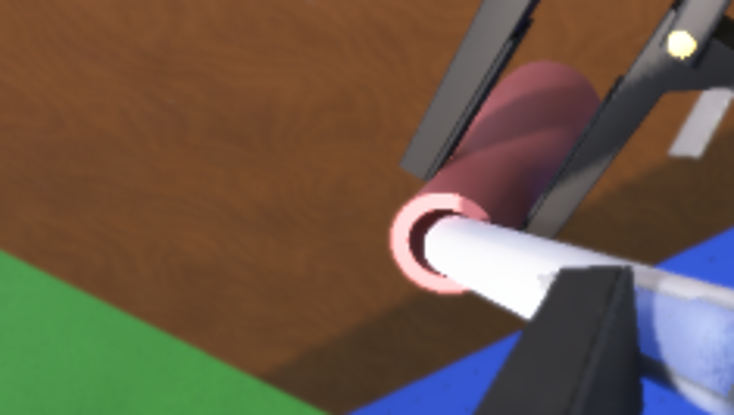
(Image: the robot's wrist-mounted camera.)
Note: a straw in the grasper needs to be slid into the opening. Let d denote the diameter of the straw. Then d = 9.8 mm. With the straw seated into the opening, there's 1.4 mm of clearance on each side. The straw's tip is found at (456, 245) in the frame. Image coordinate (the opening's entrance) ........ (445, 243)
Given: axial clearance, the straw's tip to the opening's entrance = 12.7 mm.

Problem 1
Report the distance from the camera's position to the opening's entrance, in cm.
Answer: 23.1 cm

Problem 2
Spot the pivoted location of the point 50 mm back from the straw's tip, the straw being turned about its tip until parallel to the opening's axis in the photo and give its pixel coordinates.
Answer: (350, 382)

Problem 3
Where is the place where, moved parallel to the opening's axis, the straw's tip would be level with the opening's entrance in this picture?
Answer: (475, 220)

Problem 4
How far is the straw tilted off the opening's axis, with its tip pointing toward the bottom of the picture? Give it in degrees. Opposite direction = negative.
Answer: +13

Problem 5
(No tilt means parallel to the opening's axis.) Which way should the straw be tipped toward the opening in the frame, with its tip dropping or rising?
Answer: rising

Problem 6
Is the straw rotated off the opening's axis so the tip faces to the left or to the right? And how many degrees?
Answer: left, 25°

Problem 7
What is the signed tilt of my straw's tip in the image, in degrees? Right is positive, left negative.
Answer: -25°

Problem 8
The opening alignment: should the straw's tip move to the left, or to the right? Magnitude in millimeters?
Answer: left, 5.4 mm

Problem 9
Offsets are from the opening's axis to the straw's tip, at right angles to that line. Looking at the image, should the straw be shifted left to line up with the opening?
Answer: Yes

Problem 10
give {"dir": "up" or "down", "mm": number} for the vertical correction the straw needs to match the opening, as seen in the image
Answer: {"dir": "down", "mm": 4.0}

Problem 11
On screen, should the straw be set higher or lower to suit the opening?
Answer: lower
